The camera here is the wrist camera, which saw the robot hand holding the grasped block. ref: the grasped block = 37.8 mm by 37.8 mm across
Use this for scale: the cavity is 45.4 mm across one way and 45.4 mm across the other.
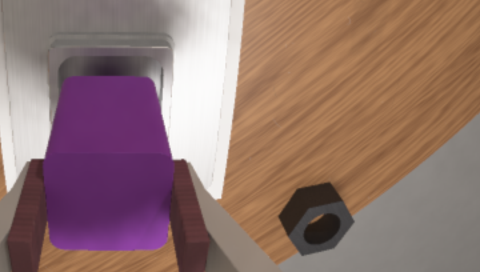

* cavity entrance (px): x=110, y=104
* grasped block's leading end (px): x=108, y=118
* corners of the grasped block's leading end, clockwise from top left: x=61, y=75, x=155, y=76, x=151, y=156, x=64, y=156
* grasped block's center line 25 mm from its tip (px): x=108, y=149
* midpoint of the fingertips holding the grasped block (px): x=108, y=178
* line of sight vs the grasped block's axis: 27 degrees
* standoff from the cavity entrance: 12.4 mm
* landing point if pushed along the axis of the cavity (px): x=108, y=105
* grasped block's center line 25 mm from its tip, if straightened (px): x=108, y=149
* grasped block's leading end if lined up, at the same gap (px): x=110, y=117
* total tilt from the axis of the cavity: 0 degrees
